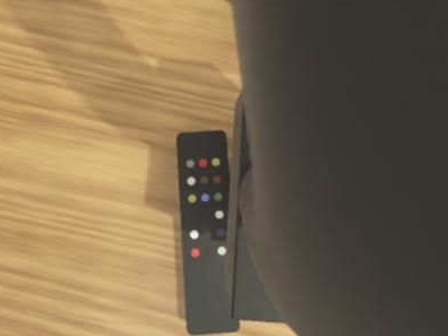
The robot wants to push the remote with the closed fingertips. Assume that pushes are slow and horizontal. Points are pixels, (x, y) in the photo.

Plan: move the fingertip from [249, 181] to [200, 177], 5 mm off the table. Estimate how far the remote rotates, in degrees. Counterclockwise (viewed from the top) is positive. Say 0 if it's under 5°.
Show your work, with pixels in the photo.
In the photo, it goes mostly left.
The center of mass is at [207, 226].
The push's line passes above the center of mass.
Pushing left, above the center of mass, turns it counterclockwise.
Answer: 19
